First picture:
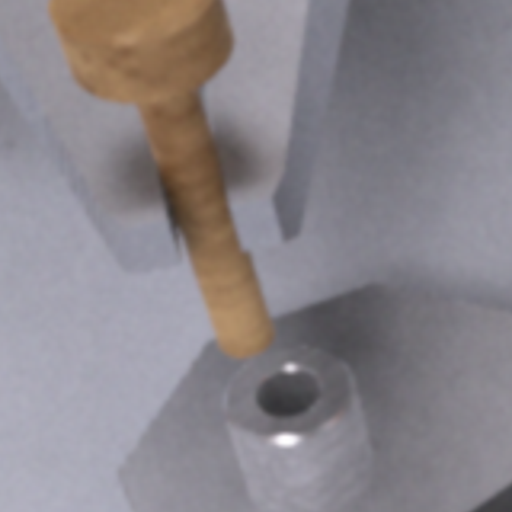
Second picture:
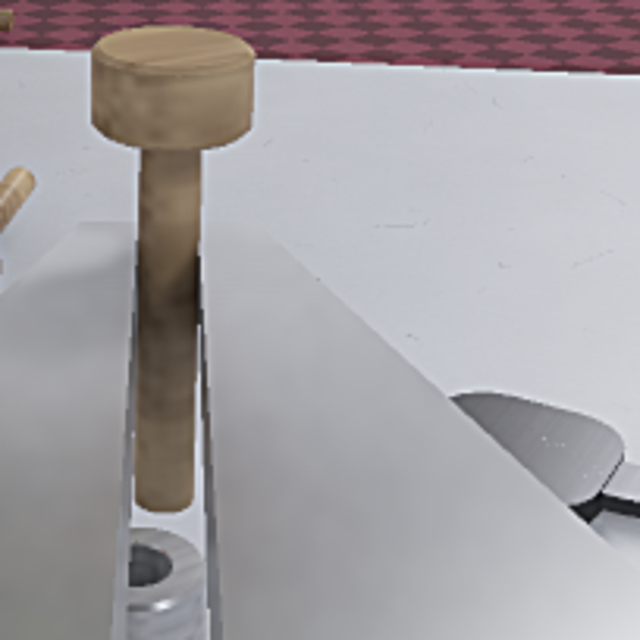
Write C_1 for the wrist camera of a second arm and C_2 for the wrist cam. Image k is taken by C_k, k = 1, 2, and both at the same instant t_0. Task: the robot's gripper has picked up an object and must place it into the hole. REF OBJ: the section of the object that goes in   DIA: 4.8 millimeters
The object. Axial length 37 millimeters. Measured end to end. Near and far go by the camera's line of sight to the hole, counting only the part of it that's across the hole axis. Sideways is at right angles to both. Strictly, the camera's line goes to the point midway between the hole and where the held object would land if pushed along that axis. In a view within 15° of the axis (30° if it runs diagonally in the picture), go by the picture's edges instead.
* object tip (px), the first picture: (246, 337)
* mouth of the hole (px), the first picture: (288, 391)
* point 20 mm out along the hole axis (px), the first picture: (242, 227)
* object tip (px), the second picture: (163, 497)
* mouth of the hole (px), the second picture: (136, 564)
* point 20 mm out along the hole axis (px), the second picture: (135, 335)
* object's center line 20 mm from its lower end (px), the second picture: (168, 261)
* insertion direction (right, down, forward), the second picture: [0.00, 0.98, 0.21]
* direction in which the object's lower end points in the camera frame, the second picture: [-0.02, 0.98, 0.22]
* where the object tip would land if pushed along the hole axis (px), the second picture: (163, 572)
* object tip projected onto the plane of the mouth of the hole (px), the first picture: (261, 389)
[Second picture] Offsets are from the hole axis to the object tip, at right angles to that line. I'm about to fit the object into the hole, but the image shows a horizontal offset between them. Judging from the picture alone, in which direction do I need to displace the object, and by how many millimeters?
Left, 2.2 mm.
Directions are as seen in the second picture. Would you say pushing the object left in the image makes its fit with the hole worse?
No
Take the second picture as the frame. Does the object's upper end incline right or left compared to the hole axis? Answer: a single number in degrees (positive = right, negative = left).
1
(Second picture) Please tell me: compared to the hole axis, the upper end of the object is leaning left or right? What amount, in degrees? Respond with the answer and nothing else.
1° right
